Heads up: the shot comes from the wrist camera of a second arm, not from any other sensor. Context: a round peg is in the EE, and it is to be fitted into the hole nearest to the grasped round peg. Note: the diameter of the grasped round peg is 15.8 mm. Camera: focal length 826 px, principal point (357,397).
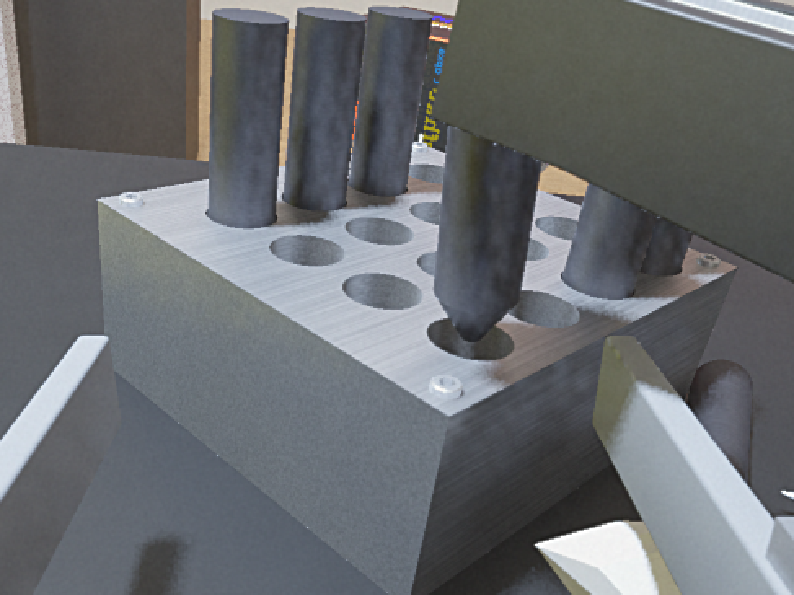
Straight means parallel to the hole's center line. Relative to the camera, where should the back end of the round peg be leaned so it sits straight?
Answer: Away from the camera

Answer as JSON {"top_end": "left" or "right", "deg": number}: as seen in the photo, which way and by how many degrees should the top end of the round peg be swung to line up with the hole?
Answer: {"top_end": "right", "deg": 4.5}
